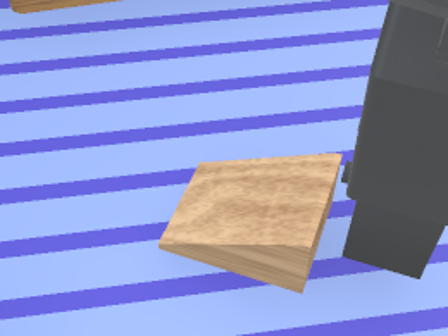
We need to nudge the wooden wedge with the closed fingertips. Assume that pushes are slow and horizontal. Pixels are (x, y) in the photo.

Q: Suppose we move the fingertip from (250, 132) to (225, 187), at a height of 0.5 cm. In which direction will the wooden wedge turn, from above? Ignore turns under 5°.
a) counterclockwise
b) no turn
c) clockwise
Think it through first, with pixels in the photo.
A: In the photo, it goes mostly down.
The center of mass is at (266, 215). Projected to the push's height, it's at (266, 222).
The push's line passes left of the center of mass.
Pushing down, left of the center of mass, turns it counterclockwise.
Answer: a
